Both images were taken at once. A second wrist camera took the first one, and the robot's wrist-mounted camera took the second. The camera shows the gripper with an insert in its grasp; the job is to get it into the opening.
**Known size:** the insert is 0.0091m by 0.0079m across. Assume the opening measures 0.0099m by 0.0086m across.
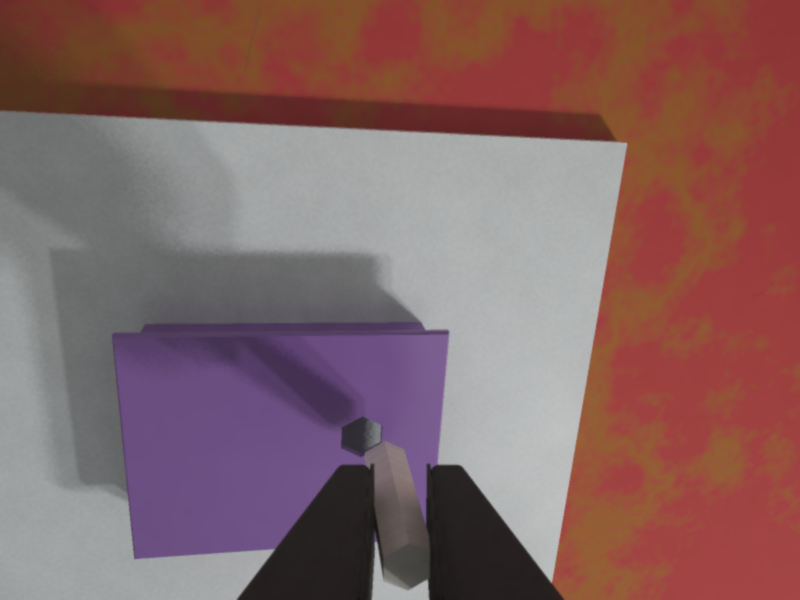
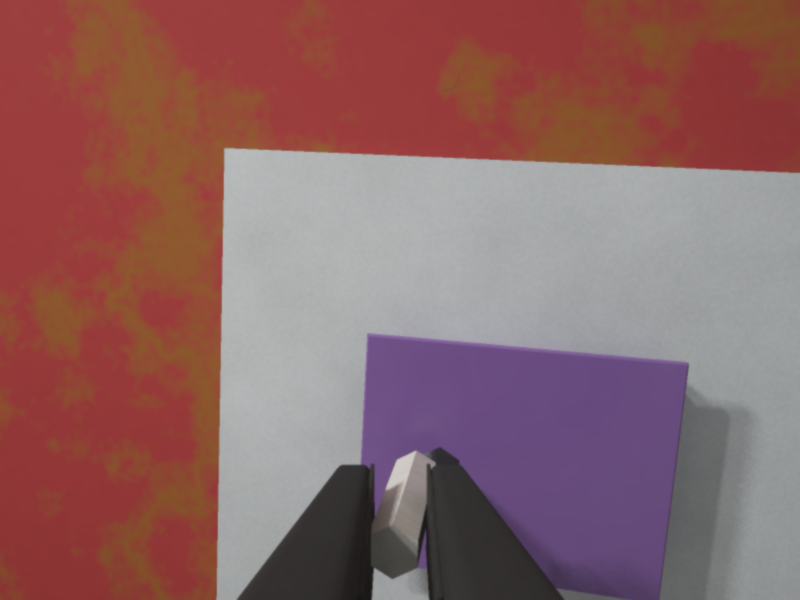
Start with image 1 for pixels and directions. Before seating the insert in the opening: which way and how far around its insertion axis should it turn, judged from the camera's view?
clockwise 3°
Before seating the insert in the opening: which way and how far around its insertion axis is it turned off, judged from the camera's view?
counterclockwise 3°
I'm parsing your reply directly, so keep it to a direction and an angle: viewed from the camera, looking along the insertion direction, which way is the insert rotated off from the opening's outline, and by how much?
counterclockwise 3°
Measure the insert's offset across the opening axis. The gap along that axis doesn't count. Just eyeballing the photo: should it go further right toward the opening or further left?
It should go further left.
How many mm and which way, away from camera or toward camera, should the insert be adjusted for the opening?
2.5 mm toward the camera.
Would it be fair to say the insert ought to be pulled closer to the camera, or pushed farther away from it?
pulled
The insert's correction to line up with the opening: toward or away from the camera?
Toward
